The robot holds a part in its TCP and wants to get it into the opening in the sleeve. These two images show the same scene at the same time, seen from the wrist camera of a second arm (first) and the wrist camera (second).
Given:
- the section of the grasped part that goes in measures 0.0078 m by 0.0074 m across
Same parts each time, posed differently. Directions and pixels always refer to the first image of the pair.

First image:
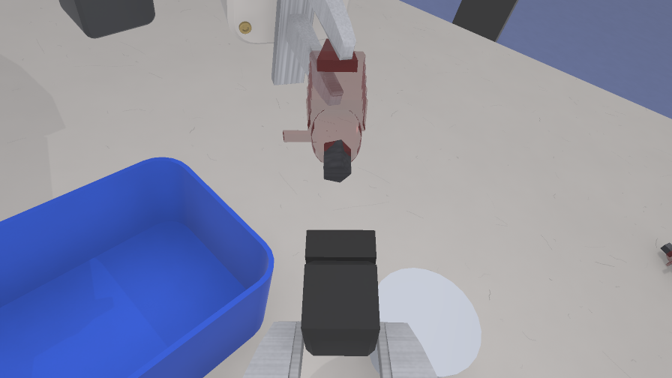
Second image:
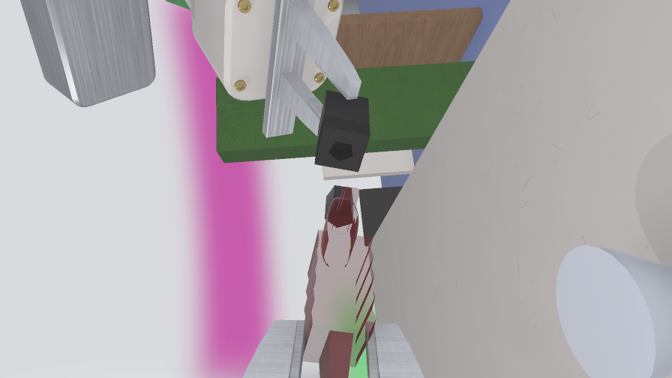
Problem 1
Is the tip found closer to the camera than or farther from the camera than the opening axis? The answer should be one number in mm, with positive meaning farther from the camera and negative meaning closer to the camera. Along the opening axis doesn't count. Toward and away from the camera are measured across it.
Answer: 0.0

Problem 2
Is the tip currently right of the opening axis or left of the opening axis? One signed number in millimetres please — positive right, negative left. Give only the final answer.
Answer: -1.4

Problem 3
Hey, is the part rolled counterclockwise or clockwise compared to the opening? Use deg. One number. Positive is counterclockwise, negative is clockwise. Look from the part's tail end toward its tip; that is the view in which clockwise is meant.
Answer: 1.0

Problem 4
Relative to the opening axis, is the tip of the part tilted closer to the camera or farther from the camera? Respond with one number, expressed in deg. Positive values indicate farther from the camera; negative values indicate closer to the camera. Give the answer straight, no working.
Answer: 0.0
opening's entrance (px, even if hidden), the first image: [340, 244]

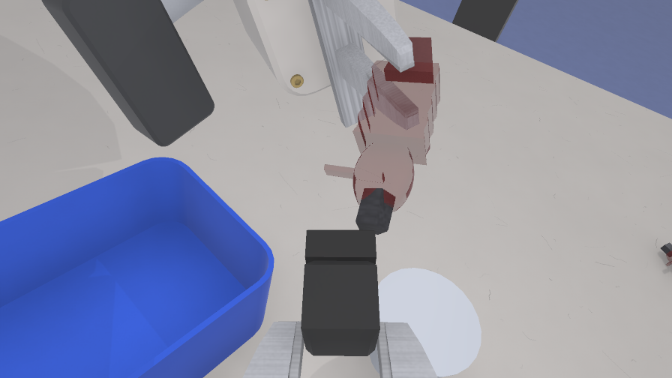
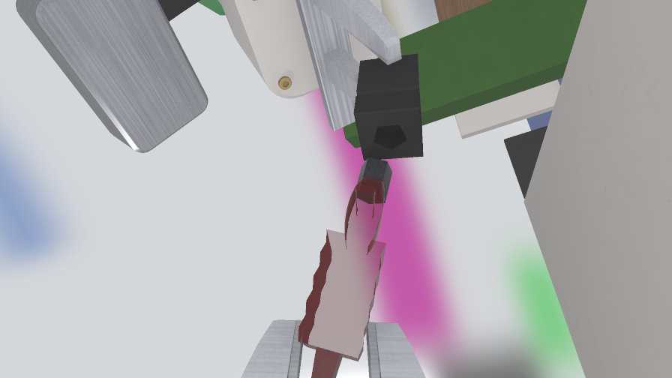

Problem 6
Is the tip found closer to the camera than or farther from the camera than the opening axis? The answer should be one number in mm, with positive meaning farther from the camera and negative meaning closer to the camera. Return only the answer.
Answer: -3.4

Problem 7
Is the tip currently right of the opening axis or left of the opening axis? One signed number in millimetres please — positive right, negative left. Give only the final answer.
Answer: 7.1

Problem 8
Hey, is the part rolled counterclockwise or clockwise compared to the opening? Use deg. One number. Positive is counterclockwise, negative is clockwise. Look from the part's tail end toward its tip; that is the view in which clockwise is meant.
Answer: -11.4

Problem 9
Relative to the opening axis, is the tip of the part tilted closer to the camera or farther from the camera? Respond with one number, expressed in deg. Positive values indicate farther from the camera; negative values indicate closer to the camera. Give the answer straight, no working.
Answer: 12.1
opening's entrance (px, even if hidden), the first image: [340, 244]

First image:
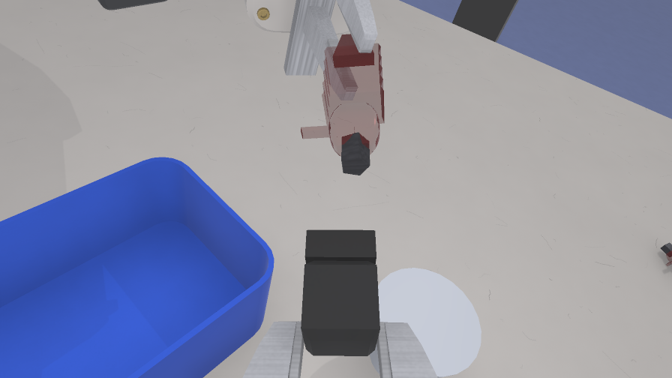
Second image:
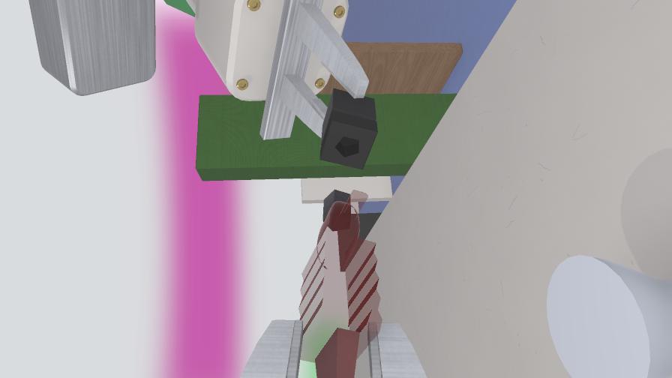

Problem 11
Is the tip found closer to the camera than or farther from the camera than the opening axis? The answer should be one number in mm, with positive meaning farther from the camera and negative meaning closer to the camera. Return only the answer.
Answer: -1.8

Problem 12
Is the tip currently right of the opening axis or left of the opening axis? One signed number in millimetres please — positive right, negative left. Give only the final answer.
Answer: 3.6

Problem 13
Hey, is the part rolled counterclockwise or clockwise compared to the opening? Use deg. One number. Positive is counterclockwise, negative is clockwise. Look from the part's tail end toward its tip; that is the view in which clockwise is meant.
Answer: -5.4

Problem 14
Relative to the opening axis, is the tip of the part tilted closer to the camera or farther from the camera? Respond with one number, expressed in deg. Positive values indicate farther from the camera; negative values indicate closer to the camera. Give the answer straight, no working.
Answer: -0.6
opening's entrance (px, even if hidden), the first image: [340, 244]

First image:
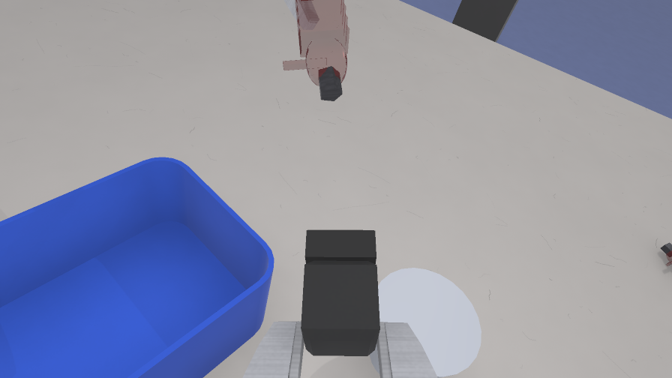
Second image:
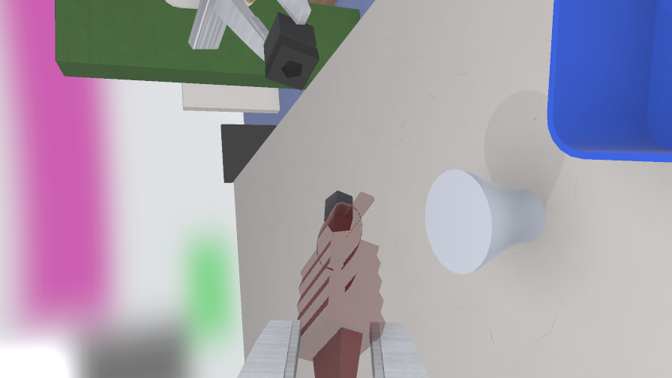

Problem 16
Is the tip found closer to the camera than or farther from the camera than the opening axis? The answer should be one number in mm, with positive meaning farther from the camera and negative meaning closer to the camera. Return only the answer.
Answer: 8.2

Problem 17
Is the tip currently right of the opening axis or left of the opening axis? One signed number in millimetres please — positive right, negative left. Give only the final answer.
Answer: -3.4

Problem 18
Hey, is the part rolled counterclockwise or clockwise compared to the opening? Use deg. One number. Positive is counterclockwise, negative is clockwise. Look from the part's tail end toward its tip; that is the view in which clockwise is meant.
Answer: 1.2

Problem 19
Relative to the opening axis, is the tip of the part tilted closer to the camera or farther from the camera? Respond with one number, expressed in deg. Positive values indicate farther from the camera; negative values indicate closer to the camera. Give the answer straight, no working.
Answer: 13.8
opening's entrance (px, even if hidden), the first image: [340, 244]

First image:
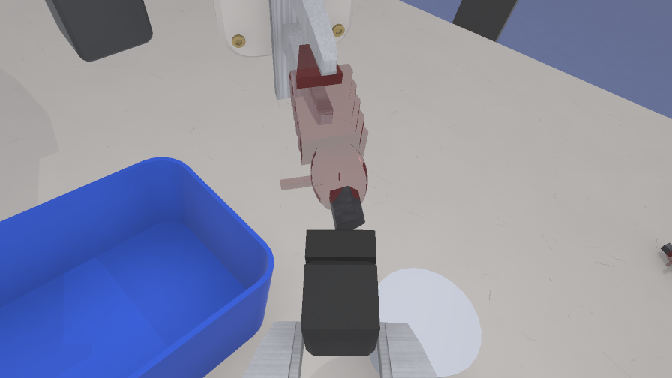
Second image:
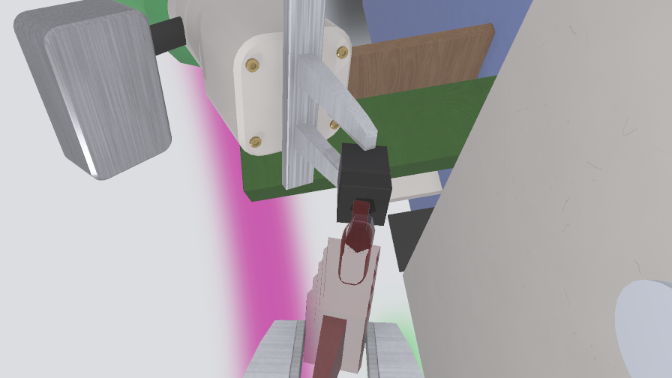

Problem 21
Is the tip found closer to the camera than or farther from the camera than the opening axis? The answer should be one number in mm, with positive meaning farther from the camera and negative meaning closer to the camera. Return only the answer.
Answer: -0.1

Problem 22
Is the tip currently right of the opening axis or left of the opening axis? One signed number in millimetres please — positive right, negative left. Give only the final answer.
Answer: 2.1

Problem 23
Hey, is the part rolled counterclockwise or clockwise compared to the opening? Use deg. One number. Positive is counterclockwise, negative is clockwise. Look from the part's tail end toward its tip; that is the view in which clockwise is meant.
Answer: 2.1

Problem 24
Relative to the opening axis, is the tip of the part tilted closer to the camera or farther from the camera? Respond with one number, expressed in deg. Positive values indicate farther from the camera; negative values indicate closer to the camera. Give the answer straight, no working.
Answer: 11.3
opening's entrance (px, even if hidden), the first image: [340, 244]
